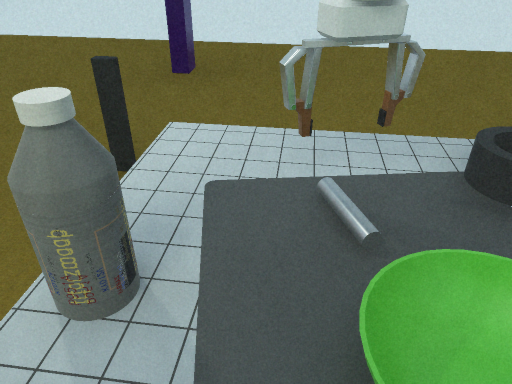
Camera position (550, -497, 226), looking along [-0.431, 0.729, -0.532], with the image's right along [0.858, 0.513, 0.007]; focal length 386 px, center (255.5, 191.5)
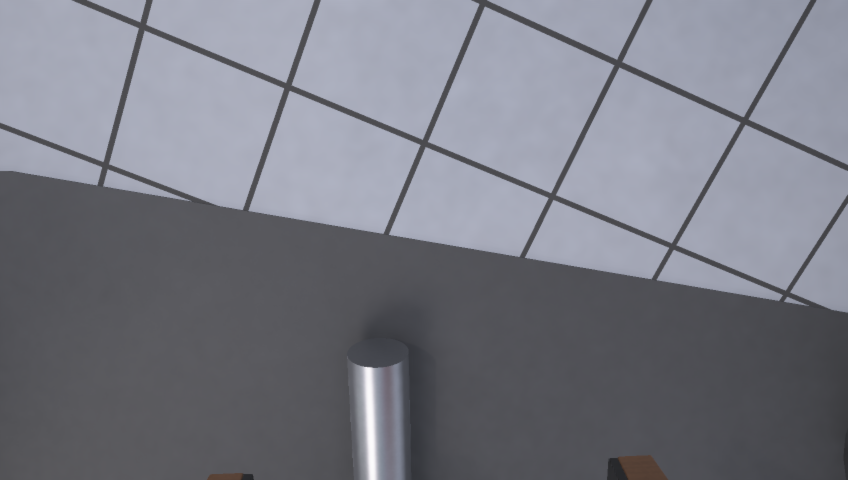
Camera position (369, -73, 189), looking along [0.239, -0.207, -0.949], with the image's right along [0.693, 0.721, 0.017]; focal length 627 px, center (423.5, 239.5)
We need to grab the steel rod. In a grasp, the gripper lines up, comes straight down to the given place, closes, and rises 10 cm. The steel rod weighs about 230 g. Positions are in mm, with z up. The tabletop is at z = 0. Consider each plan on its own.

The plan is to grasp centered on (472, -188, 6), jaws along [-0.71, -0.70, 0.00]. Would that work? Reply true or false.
true

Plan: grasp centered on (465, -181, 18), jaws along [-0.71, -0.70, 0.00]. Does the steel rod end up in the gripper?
No.

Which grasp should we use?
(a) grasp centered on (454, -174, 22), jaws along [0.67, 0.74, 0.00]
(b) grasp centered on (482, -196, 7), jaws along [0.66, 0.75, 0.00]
(b)

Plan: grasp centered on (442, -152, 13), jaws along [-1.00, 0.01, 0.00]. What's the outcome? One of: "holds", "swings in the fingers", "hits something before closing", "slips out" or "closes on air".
slips out

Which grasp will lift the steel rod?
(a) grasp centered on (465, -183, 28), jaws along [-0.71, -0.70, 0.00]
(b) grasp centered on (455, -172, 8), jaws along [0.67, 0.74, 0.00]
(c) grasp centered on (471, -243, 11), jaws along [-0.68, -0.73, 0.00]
(b)
